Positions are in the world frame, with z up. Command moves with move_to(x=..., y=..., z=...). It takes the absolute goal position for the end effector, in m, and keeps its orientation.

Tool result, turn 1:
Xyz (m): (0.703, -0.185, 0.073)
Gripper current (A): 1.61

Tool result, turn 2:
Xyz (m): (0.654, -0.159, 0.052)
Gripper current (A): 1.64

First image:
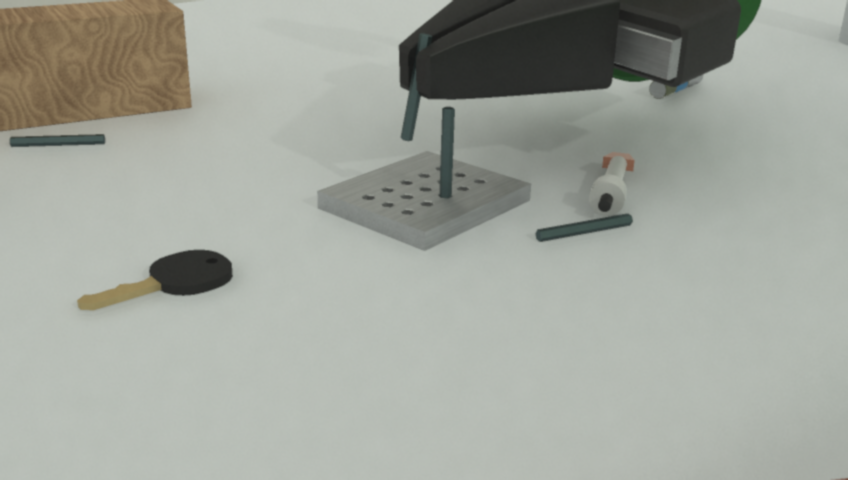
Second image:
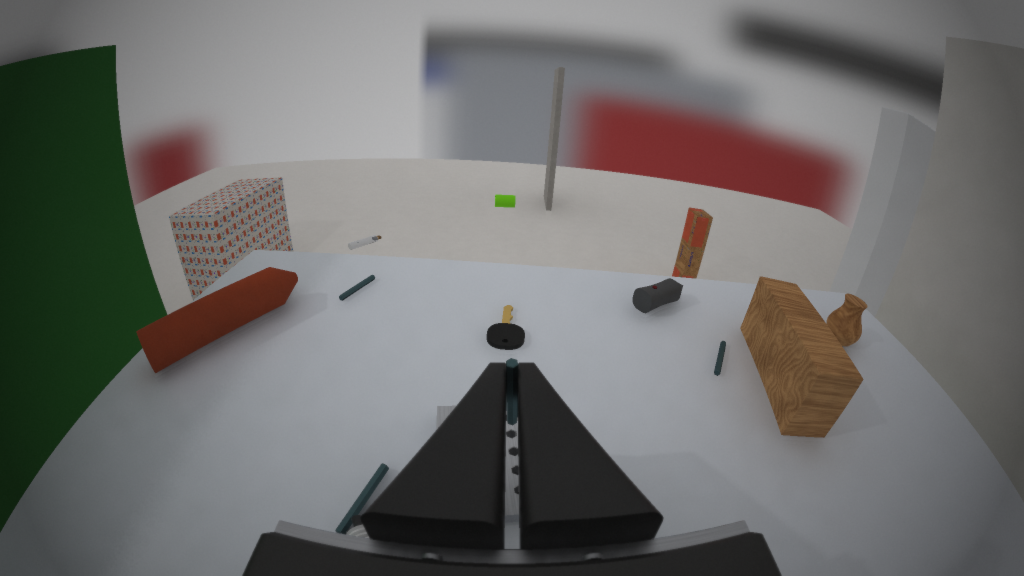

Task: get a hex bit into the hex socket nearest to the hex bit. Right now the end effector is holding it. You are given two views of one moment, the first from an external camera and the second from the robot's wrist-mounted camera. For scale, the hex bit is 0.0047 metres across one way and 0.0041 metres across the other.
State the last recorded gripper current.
1.64 A
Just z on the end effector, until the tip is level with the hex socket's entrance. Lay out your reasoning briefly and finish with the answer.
Now at (0.654, -0.159, 0.052)
Move by (0.000, 0.000, -0.018)
x: 0.654 + 0.000 = 0.654
y: -0.159 + 0.000 = -0.159
z: 0.052 - 0.018 = 0.034
Answer: move_to(x=0.654, y=-0.159, z=0.034)
